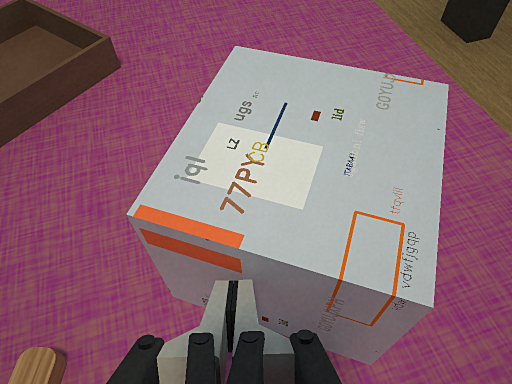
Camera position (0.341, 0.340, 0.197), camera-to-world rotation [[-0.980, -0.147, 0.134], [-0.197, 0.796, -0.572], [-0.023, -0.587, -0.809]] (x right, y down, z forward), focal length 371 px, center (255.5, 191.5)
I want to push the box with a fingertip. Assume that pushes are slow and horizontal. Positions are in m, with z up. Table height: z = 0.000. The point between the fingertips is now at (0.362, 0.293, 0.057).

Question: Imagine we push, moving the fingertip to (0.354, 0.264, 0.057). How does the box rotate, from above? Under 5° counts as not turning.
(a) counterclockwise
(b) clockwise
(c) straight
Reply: c
